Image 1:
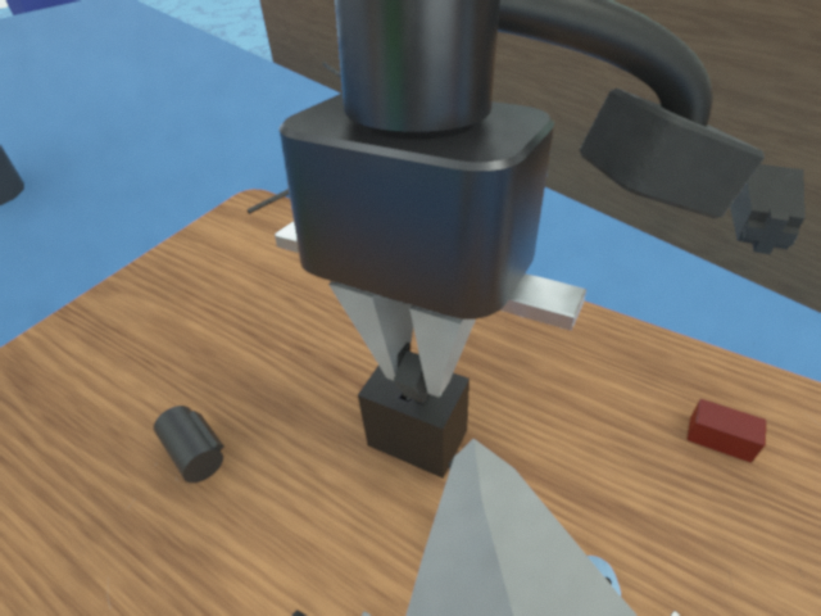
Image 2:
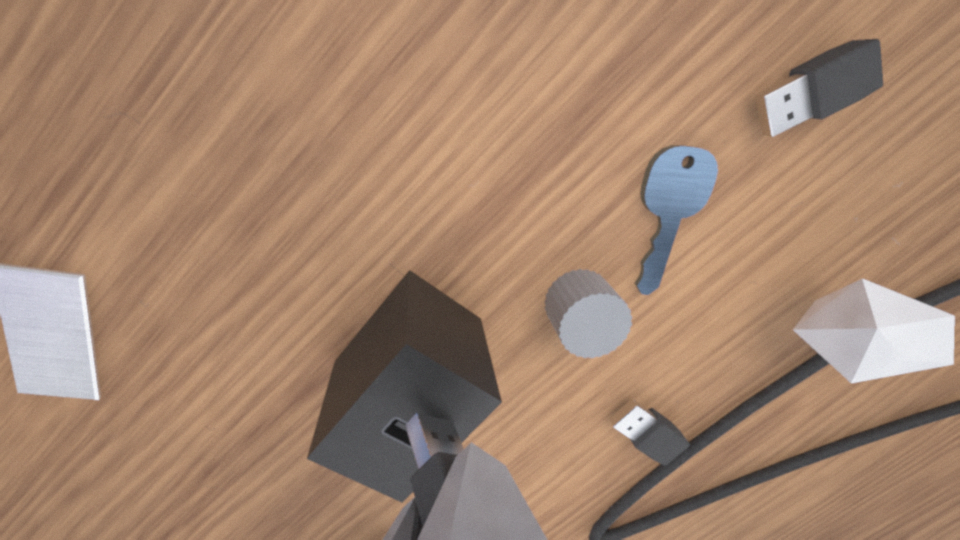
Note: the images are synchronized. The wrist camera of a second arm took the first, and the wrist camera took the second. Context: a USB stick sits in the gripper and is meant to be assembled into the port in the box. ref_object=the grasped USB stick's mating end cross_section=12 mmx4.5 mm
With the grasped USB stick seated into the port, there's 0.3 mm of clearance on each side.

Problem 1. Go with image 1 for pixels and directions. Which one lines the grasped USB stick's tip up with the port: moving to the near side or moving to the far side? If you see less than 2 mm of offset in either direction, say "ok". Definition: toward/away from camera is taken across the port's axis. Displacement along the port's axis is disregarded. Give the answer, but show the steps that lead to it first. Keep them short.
Image 1: leading end at [426, 392], port at [410, 389]
Image 2: leading end at [429, 422], port at [410, 436]
Let g be the gap along the axis, d the offset away from image 1's camera, and s the offset to the right in image 1
s ≈ 6.7 mm
In image 1 it looks -1.8 mm out along the axis: 0.61 g + 0.8 d - 0.02 s = -1.8
In image 2 it looks 4.5 mm across the axis (right is positive): -0.99 d + 0.11 s = 4.5
Solving: g = 2.3 mm, d = -3.8 mm
Answer: Far side
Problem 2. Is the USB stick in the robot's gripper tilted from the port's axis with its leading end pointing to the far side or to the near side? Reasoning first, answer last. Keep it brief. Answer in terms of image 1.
Leading end at [426, 392]
20 mm back along its center line: [416, 376]
If it were straight, that would be at [424, 362]
The difference has a component of 11.6 px to the near side
At about 1.94 px/mm, that's 11.6 / 1.94 = 6.0 mm
Its rear end leans asin(6.0 / 20) = 17° that way, so its leading end points to the far side
Answer: Far side
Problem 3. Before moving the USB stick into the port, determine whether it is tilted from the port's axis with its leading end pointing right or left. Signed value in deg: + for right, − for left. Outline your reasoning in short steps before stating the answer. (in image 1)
Leading end at [426, 392]
20 mm back along its center line: [416, 376]
If it were straight, that would be at [424, 362]
The difference has a component of 9.6 px left
At about 2.5 px/mm, that's 9.6 / 2.5 = 3.8 mm
Its rear end leans asin(3.8 / 20) = 11° that way, so its leading end points right
Answer: +11
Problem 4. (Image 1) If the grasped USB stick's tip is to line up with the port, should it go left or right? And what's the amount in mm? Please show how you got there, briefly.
Leading end at [426, 392], port at [410, 389]
Gap along the axis ≈ 2.2 mm
Pushed straight in, it lands at [426, 395]
Its miss has a component of 15.3 px right
Scale that way ≈ 2.3 px/mm
Offset = 15.3 / 2.3 = 6.7 mm
Answer: Left, 6.7 mm
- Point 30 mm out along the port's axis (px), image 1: [406, 343]
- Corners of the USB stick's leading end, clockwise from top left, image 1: [426, 378], [436, 381], [425, 407], [415, 403]
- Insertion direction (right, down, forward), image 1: [0.05, 0.72, 0.69]
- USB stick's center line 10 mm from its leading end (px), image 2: [442, 459]
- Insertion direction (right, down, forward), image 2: [-0.11, -0.41, 0.90]
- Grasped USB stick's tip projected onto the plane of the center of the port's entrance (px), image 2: [429, 416]
